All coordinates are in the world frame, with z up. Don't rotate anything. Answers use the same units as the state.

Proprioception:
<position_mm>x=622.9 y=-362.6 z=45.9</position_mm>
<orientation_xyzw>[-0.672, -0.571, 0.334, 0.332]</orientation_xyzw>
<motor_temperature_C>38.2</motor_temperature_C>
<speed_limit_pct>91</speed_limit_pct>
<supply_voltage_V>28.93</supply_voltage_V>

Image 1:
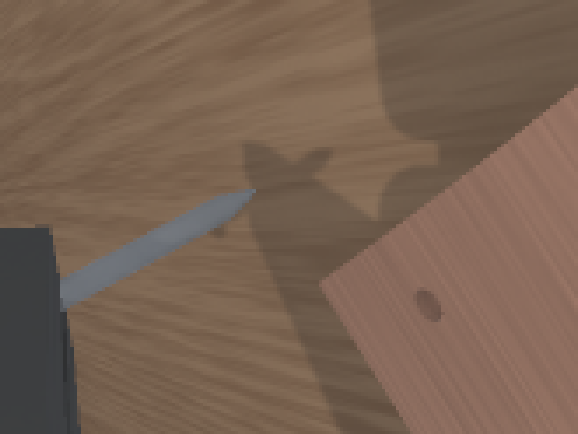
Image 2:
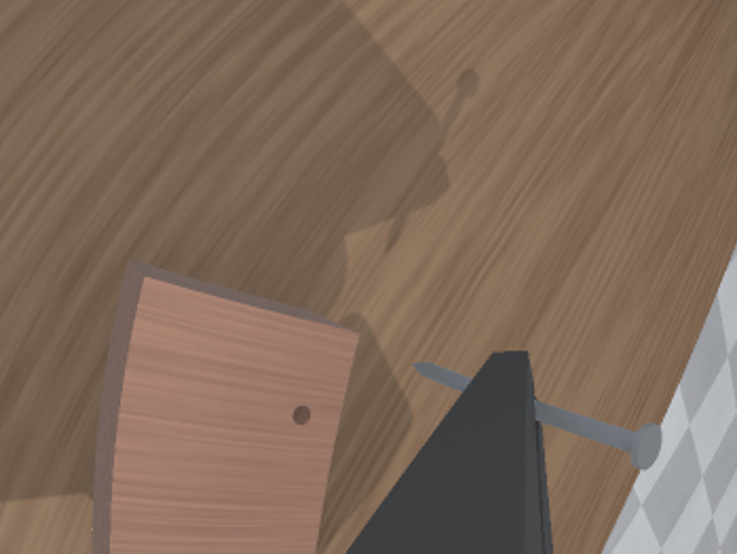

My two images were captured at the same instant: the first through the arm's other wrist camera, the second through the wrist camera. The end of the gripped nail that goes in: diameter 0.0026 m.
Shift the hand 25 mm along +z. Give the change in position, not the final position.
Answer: x=0.0 y=0.0 z=25.0

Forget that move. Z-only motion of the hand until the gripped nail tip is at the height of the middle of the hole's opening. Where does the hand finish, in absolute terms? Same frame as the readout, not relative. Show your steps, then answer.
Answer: Now at x=622.9 y=-362.6 z=45.9
Move by x=0.0 y=0.0 z=-2.0
x: 622.9 + 0.0 = 622.9
y: -362.6 + 0.0 = -362.6
z: 45.9 - 2.0 = 43.9
Answer: x=622.9 y=-362.6 z=43.9
